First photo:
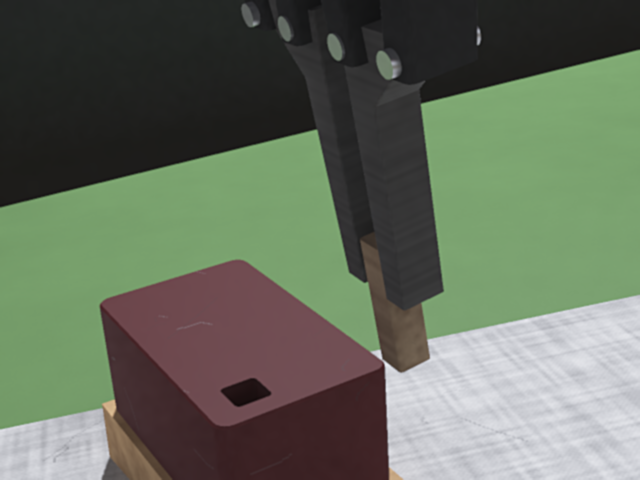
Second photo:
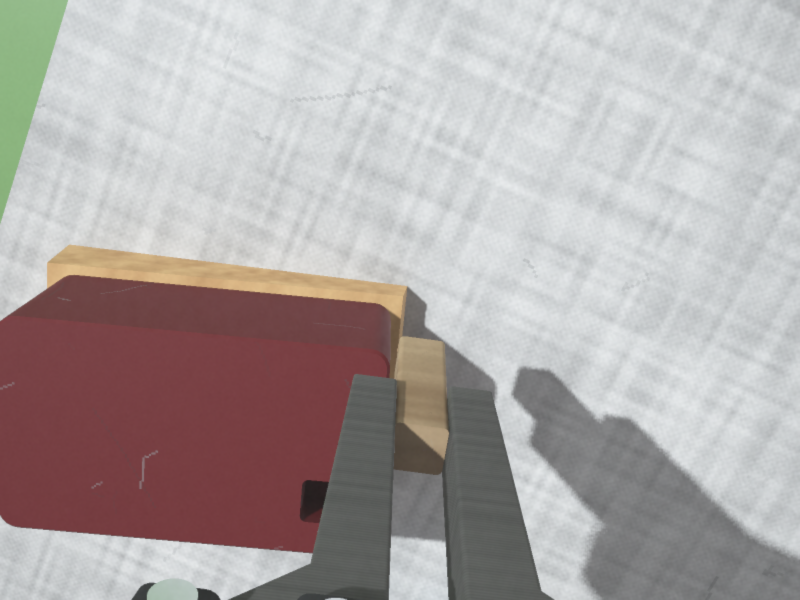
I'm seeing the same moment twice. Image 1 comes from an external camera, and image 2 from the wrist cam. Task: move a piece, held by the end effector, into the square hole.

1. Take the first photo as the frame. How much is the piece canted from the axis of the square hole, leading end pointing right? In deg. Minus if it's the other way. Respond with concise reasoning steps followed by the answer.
Leading end at (406, 358)
10 mm back along its center line: (398, 316)
If it were straight, that would be at (404, 314)
The difference has a component of 6.1 px left
At about 5.04 px/mm, that's 6.1 / 5.04 = 1.2 mm
Its rear end leans asin(1.2 / 10) = 7° that way, so its leading end points right
Final answer: +7
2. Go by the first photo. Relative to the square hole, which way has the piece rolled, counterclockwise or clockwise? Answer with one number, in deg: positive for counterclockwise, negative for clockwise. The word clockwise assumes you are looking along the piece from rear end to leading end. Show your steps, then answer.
Across its leading end, its midline runs from (390, 365) to (421, 350)
Matched to the square hole, that would run from (390, 366) to (420, 350)
So it's rolled about 2° clockwise
Final answer: -2
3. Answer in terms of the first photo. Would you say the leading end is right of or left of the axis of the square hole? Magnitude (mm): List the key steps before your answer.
Leading end at (406, 358), square hole at (245, 392)
Gap along the axis ≈ 3.8 mm
Pushed straight in, it lands at (406, 374)
Its miss has a component of 161.5 px right
Scale that way ≈ 4.93 px/mm
Offset = 161.5 / 4.93 = 32.8 mm
Final answer: 32.8 mm right
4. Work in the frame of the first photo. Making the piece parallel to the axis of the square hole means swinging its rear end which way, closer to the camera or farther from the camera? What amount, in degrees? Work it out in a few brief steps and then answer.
If it were straight, the piece would be seen about 59° from end-on
It's seen about 56° from end-on
Its rear end leans 59 - 56 = 3° closer to the camera, so its leading end points farther from the camera
Final answer: 3° farther
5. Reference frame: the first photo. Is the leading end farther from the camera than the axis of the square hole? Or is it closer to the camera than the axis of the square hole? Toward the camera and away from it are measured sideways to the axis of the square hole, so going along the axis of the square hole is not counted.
farther
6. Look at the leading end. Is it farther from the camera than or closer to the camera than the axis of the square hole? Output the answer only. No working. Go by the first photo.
farther
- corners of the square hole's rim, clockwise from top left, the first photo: (218, 389), (254, 376), (273, 394), (237, 408)
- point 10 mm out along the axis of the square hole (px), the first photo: (241, 349)
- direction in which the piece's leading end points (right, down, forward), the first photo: [0.18, 0.88, 0.44]
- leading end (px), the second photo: (419, 359)
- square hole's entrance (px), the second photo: (324, 502)
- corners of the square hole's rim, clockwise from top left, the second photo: (302, 479), (349, 483), (345, 525), (299, 521)
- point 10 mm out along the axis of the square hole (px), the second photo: (319, 531)
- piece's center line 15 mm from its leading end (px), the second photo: (418, 403)
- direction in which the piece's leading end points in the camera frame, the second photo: [0.04, -0.38, 0.92]
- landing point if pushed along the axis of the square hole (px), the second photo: (418, 351)
